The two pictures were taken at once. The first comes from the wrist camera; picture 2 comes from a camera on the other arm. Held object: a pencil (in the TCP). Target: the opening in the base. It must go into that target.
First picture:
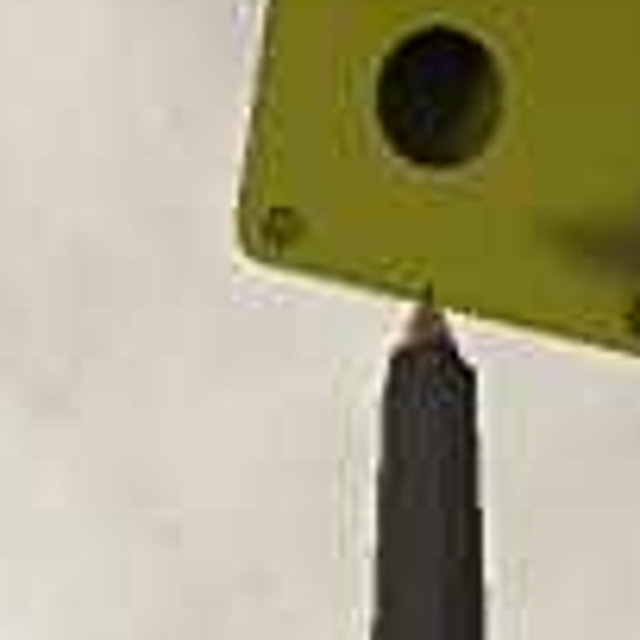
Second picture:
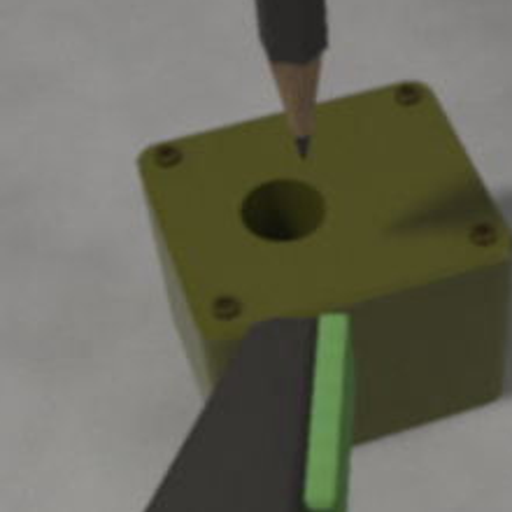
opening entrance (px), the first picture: (439, 100)
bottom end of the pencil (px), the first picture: (428, 291)
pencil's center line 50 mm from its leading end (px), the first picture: (428, 515)
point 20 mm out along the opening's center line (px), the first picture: (440, 161)
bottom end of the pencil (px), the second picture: (303, 157)
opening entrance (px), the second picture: (283, 210)
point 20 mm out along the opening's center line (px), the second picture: (273, 125)
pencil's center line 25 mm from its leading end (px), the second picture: (292, 30)
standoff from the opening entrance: 23.8 mm
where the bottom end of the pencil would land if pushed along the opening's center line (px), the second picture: (313, 257)
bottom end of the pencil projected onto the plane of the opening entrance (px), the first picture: (428, 211)
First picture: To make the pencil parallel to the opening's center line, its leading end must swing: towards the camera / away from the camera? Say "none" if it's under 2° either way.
none
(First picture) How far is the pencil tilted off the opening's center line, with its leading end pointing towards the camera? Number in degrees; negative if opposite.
0
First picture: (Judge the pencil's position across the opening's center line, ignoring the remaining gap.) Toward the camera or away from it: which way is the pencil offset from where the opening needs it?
Away
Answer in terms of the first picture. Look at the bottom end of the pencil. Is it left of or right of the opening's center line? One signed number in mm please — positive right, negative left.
-1.5
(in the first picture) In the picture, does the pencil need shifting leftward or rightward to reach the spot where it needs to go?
It needs shifting rightward.
